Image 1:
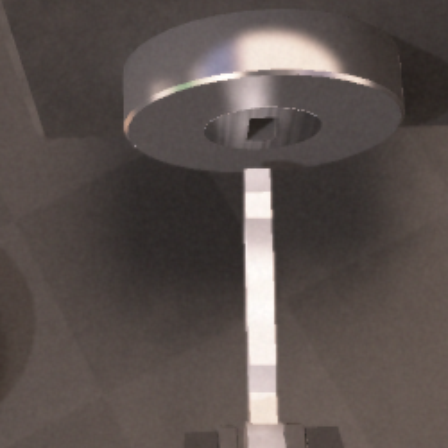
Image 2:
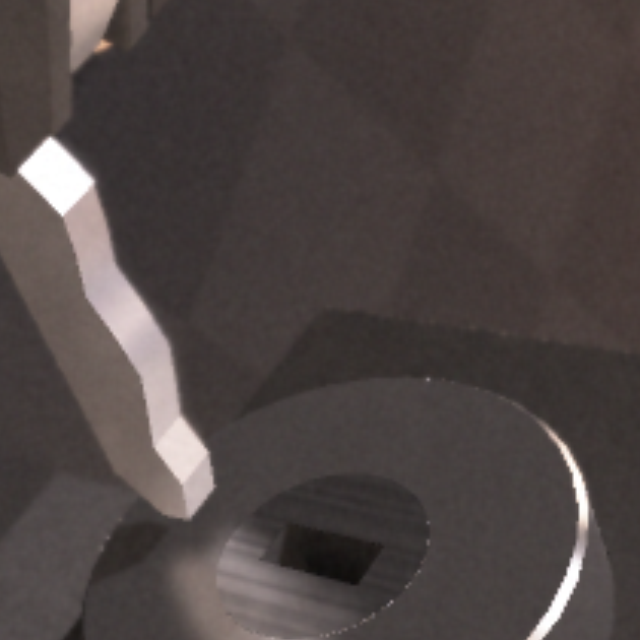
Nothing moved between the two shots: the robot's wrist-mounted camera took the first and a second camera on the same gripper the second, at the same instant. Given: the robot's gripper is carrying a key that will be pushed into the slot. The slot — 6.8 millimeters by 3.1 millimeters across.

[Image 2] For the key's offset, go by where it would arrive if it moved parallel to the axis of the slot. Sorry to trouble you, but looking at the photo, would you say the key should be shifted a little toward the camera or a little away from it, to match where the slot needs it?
toward

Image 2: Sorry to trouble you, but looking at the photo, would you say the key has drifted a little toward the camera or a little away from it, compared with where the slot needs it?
away

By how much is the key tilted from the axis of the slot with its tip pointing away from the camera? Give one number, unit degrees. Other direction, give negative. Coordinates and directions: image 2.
-3

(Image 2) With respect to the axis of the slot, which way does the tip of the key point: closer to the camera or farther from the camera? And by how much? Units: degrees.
closer, 3 deg
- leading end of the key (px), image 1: [256, 171]
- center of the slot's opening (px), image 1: [262, 128]
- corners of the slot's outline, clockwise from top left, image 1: [249, 117], [279, 116], [274, 139], [246, 140]
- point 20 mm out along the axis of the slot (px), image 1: [273, 314]
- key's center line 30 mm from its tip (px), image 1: [263, 442]
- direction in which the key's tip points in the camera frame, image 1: [0.02, -0.96, 0.29]
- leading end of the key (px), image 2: [189, 501]
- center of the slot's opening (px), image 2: [321, 553]
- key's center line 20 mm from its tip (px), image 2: [51, 229]
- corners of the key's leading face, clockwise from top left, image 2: [189, 482], [214, 487], [188, 520], [163, 515]
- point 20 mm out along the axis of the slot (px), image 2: [196, 282]
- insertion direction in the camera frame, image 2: [0.37, 0.71, 0.59]
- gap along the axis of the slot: 1.7 mm
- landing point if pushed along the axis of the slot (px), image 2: [199, 521]
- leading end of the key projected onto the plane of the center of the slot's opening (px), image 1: [256, 157]

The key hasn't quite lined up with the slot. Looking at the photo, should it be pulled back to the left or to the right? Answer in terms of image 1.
It should be pulled back to the right.
